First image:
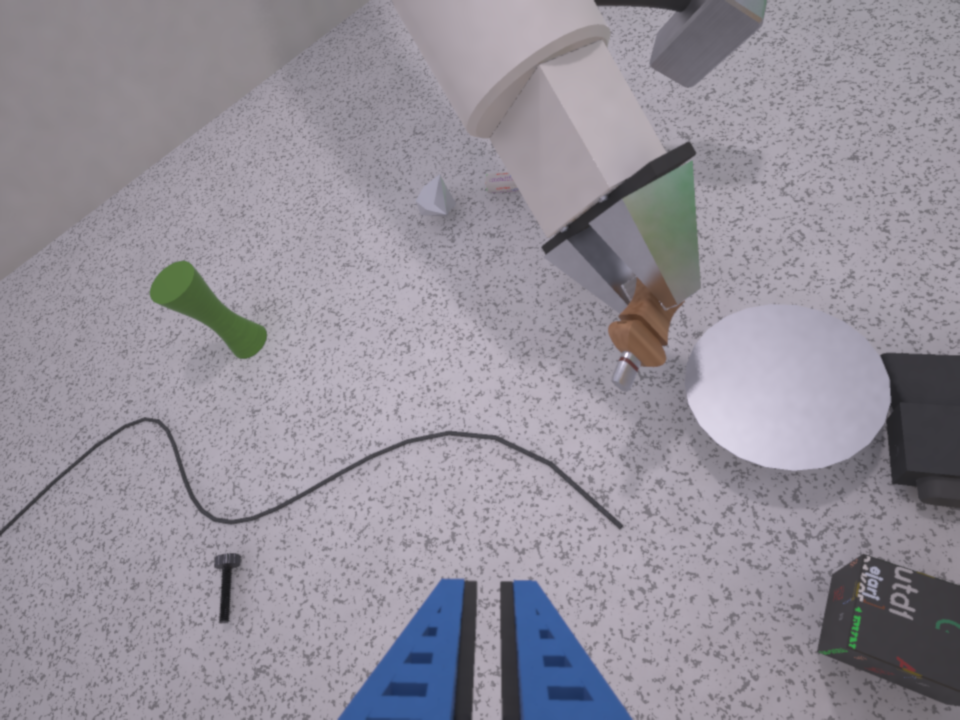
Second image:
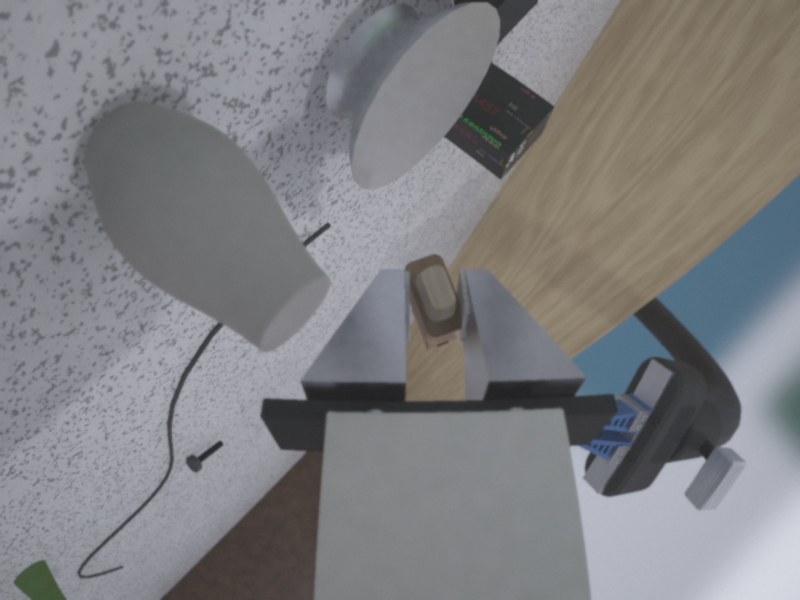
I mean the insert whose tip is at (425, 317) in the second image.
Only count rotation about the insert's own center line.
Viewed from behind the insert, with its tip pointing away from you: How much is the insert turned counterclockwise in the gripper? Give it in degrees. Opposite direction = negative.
+20
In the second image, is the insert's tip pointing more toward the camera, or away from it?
Away
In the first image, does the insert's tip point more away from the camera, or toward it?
Toward
